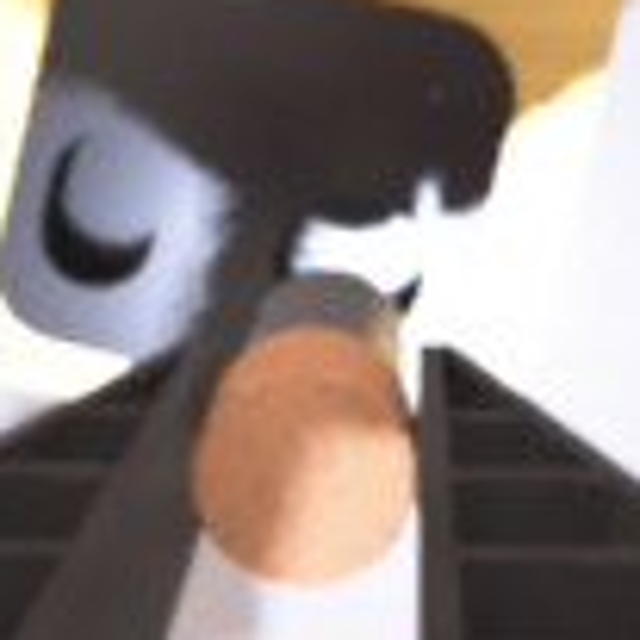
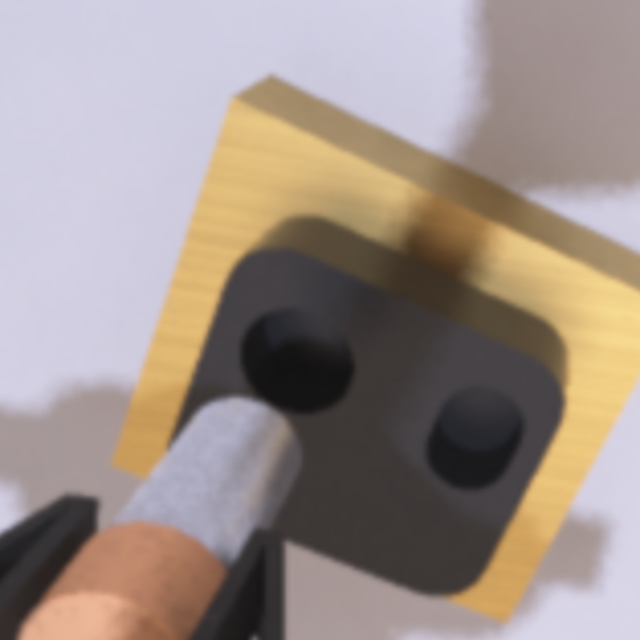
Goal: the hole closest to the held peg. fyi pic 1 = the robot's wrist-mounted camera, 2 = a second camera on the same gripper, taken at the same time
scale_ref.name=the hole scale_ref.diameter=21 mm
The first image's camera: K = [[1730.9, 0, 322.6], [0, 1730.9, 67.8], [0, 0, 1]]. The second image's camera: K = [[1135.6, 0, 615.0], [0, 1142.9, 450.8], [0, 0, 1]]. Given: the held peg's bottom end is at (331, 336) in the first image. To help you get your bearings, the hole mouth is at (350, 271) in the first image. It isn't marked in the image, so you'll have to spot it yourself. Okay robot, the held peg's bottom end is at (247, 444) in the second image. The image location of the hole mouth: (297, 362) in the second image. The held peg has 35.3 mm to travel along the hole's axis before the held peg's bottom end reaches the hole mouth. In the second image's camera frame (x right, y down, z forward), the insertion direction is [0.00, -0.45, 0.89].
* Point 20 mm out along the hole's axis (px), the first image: (344, 302)
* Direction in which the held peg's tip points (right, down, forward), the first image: [0.05, -0.07, 1.00]
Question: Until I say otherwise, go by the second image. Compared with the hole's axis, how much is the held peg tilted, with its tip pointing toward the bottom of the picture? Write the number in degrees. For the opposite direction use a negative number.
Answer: -1
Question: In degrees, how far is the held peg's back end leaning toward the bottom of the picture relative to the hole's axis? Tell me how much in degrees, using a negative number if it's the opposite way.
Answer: +1
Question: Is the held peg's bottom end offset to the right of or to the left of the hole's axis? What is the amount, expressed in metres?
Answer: 0.001 m right
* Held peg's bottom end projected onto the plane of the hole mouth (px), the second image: (303, 359)
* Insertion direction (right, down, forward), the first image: [0.05, -0.08, 1.00]
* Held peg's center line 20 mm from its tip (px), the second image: (206, 509)
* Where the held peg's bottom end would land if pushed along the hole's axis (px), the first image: (342, 277)
